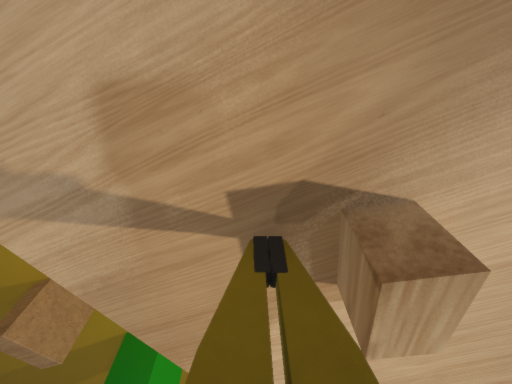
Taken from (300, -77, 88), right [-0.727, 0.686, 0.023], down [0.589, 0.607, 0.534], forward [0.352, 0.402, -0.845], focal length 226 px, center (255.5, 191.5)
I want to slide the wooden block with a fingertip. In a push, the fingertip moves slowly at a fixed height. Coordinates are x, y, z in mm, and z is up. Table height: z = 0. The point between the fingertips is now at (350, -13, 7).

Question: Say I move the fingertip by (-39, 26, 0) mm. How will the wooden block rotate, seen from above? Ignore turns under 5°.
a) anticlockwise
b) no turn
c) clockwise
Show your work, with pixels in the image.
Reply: The push goes from (267, 243) to (363, 229).
In the image, it goes mostly right.
The center of mass is at (389, 279). Projected to the push's height, it's at (376, 258).
The push's line passes above the center of mass.
Pushing right, above the center of mass, turns it clockwise.
Answer: c
